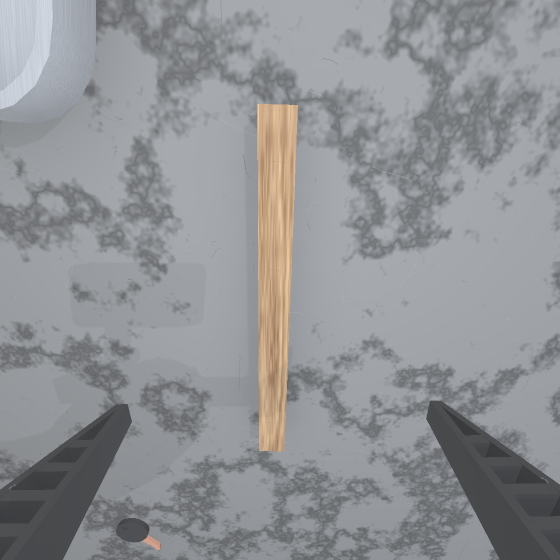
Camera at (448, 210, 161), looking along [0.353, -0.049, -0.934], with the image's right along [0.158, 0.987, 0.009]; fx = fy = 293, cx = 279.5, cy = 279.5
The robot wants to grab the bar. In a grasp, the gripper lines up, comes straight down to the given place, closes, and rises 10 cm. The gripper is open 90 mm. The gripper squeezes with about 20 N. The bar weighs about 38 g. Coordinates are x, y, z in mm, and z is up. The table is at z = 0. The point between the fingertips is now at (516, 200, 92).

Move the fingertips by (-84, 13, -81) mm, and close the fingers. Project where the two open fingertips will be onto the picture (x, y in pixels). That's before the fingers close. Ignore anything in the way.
(177, 129) and (374, 128)

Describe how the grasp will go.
It's held firmly, and lifts cleanly.

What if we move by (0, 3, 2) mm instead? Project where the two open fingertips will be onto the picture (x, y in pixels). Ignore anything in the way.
(136, 417) and (441, 414)

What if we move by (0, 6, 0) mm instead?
(150, 410) and (449, 407)

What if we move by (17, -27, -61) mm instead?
(146, 352) and (319, 350)

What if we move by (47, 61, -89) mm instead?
(315, 346) and (456, 344)
